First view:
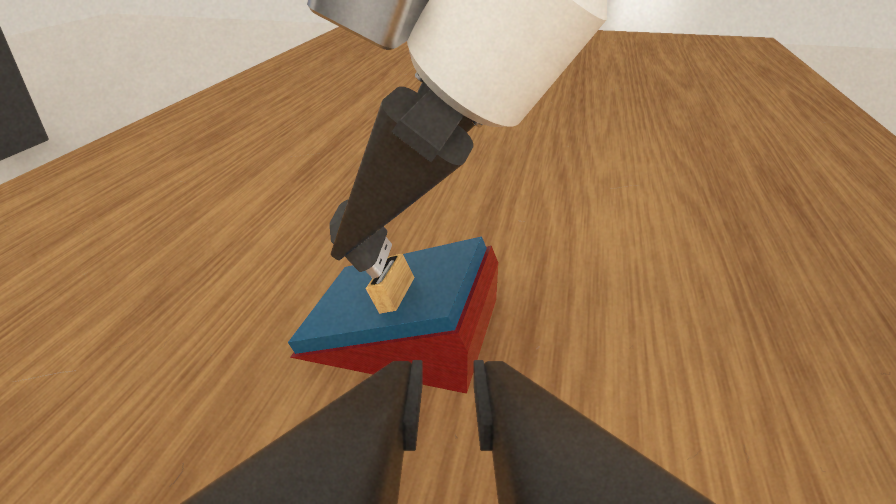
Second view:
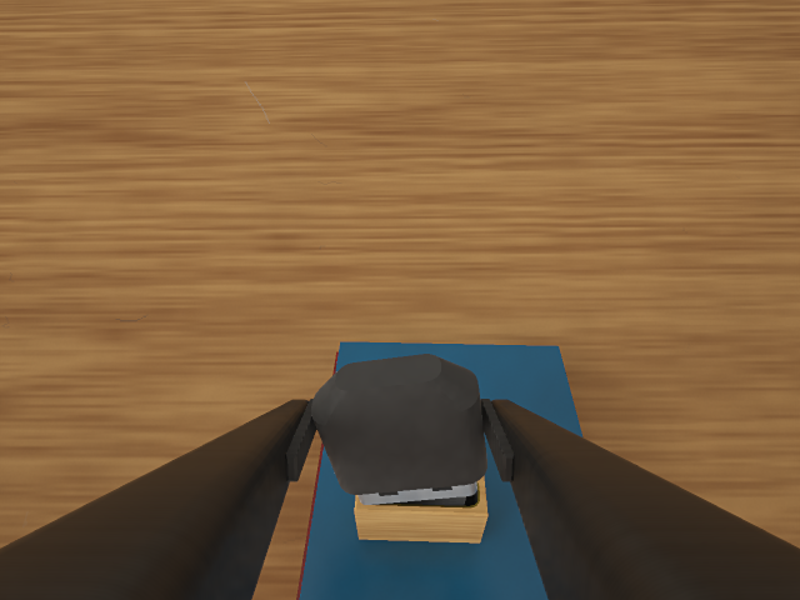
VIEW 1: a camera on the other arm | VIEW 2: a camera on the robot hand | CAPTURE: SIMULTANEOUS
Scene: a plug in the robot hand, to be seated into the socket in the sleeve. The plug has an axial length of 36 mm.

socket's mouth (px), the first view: [384, 269]
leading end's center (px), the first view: [382, 260]
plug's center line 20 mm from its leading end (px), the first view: [359, 234]
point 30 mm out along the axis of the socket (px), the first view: [359, 222]
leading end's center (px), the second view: [417, 488]
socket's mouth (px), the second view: [420, 490]
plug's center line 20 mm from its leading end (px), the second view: [402, 428]
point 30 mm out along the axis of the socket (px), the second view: [424, 419]
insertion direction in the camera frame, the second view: [0.01, 0.72, 0.69]
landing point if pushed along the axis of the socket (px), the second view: [417, 499]
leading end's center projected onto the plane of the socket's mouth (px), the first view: [387, 270]
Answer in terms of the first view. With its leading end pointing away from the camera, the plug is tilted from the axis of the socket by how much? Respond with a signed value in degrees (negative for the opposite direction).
3
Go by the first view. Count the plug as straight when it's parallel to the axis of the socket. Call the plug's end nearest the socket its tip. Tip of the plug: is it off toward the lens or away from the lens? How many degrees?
Away from the lens, 3°
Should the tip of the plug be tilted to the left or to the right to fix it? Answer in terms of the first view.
The tip should be tilted to the left.
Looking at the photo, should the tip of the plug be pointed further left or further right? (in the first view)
It should be pointed further left.
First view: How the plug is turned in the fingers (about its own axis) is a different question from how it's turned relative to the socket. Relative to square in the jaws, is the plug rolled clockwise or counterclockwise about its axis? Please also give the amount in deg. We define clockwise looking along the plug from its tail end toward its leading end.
1 degree clockwise
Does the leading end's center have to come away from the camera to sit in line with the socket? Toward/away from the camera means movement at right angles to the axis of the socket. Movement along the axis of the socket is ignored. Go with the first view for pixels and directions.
yes
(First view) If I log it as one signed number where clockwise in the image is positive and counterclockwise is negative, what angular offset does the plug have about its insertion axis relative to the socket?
-2°
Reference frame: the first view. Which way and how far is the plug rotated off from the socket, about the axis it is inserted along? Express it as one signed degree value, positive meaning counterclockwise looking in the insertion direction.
+2°
